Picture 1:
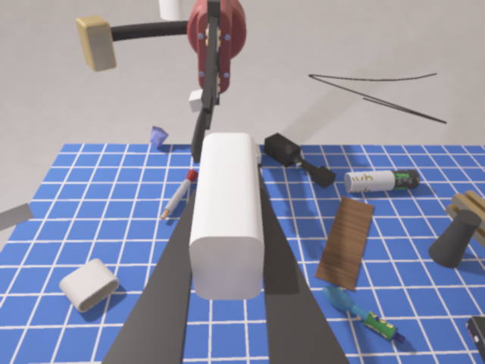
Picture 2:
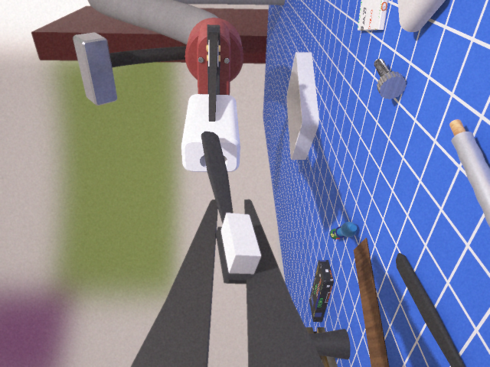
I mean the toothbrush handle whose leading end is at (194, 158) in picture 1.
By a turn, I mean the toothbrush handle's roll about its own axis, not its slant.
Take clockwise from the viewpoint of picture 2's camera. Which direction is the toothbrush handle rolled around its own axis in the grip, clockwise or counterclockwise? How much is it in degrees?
clockwise, 15°

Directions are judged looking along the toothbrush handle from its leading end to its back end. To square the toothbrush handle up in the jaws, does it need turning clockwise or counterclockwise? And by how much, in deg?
clockwise, 15°

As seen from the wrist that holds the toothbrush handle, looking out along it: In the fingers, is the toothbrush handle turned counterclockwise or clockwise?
clockwise

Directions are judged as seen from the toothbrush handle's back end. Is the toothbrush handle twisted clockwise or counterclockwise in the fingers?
clockwise
